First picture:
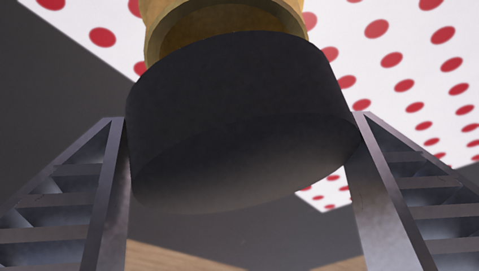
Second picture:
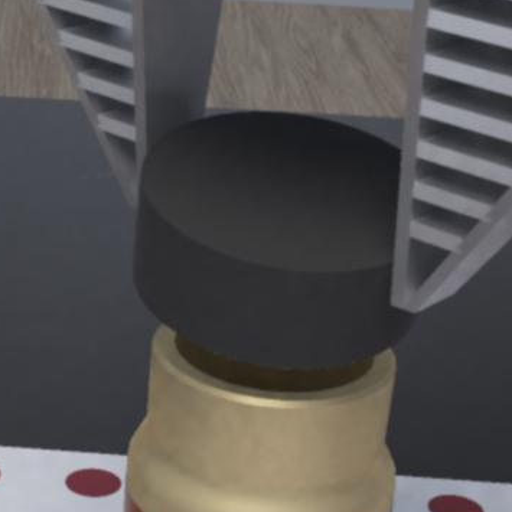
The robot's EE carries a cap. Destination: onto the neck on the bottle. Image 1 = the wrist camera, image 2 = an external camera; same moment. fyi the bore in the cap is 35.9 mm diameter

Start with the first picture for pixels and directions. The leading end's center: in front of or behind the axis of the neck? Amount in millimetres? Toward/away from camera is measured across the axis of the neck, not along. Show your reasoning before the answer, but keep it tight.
The first picture: leading end at [231, 104], neck at [228, 62]
The second picture: leading end at [276, 281], neck at [274, 346]
Let g be the gap along the axis, d the offset away from the first picture's camera, and s the offset to the right in the first picture
s ≈ -0.1 mm
In the first picture it looks 8.0 mm out along the axis: 0.68 g + 0.73 d = 8.0
In the second picture it looks 8.8 mm out along the axis: 0.9 g - 0.37 d - 0.2 s = 8.8
Solving: g = 10.3 mm, d = 1.4 mm
Answer: 1.4 mm behind
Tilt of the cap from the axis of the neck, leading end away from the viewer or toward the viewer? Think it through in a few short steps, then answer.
Leading end at [231, 104]
10 mm back along its center line: [243, 149]
If it were straight, that would be at [235, 147]
The difference has a component of 4.2 px away from the viewer
At about 3.06 px/mm, that's 4.2 / 3.06 = 1.4 mm
Its rear end leans asin(1.4 / 10) = 8° that way, so its leading end points toward the viewer
Answer: Toward
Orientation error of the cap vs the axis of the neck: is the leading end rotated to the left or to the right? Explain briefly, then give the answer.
Leading end at [231, 104]
10 mm back along its center line: [243, 149]
If it were straight, that would be at [235, 147]
The difference has a component of 7.4 px to the right
At about 5.57 px/mm, that's 7.4 / 5.57 = 1.3 mm
Its rear end leans asin(1.3 / 10) = 7° that way, so its leading end points to the left
Answer: Left
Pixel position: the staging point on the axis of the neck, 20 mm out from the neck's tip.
[235, 141]
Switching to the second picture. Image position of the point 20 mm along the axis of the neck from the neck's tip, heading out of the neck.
[289, 211]
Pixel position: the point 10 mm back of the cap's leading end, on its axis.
[286, 218]
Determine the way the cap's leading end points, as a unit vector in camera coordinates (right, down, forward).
[-0.10, 0.75, 0.65]
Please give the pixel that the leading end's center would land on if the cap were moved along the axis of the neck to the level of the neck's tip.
[268, 349]
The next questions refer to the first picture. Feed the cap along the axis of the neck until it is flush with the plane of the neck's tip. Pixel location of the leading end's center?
[227, 67]
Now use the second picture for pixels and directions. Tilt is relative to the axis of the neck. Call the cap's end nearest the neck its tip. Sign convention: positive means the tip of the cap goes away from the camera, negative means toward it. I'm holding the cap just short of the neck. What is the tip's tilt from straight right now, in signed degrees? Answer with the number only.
11
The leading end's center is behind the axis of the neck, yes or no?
No
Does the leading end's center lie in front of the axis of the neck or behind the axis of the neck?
In front
